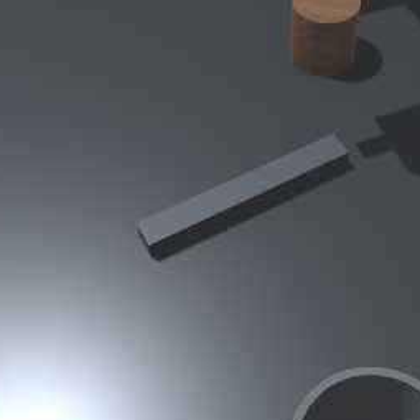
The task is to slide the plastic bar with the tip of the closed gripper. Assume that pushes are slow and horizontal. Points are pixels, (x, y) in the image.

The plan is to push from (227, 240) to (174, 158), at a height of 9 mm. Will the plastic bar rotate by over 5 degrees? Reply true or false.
true
